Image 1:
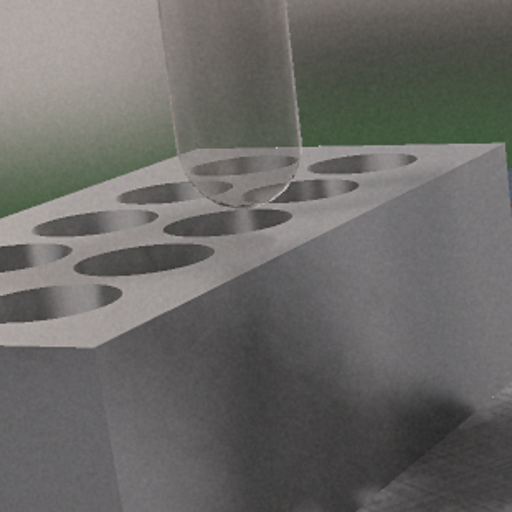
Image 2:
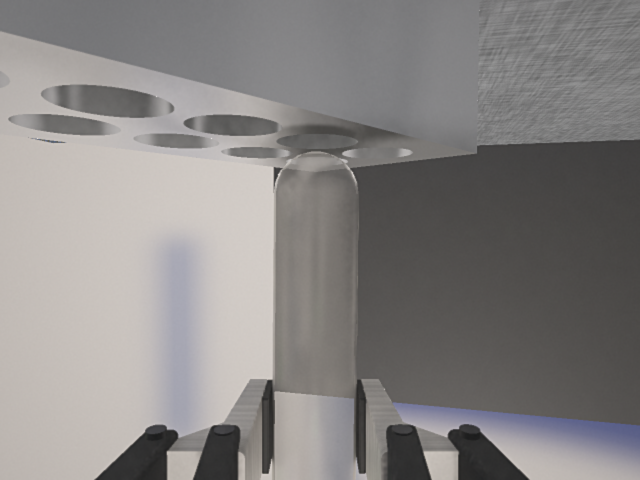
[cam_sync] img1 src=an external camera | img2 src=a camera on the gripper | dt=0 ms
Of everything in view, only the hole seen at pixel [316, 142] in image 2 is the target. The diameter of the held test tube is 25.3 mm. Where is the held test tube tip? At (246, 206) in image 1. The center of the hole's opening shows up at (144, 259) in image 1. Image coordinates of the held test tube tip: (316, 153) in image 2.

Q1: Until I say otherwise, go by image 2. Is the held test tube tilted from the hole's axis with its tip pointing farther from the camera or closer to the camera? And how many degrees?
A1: 1° farther
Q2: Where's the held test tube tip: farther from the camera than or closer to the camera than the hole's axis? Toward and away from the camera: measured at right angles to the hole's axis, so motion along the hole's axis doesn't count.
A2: Closer
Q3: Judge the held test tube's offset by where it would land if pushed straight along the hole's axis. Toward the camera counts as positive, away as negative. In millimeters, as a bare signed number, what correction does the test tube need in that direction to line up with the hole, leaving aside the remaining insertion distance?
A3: -23
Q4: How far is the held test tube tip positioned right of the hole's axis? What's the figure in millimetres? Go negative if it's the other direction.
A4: 0
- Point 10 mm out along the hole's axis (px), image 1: (136, 210)
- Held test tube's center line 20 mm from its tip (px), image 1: (234, 109)
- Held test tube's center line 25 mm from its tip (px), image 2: (315, 236)
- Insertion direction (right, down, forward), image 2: [0.00, -1.00, -0.04]
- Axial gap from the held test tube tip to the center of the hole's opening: 7 mm
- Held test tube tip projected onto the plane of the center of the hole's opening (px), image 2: (316, 128)
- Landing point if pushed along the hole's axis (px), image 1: (251, 241)
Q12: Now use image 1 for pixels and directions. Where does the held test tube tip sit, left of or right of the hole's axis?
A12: Right
